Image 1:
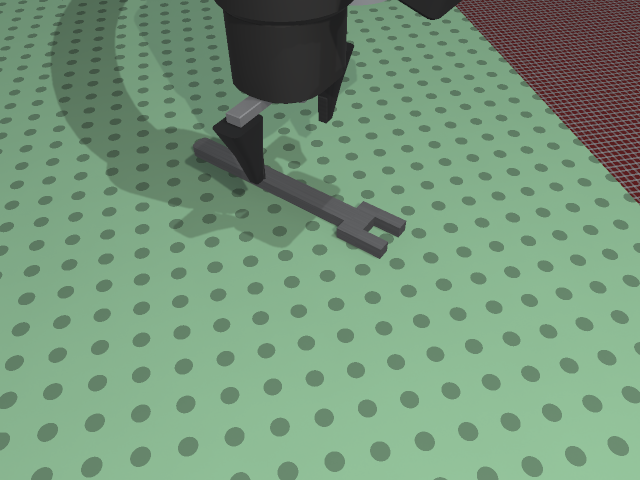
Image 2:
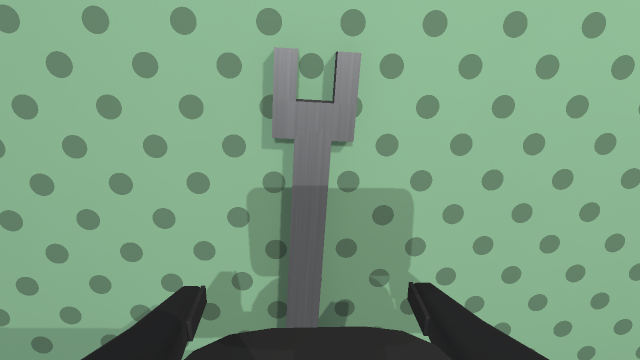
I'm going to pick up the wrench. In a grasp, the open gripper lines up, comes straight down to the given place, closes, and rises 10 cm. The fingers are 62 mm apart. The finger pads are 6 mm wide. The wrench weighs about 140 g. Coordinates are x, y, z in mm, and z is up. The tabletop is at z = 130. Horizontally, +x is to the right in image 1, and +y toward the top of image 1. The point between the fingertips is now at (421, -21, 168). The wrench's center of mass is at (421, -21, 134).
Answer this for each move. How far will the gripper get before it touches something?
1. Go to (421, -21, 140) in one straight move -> All the way
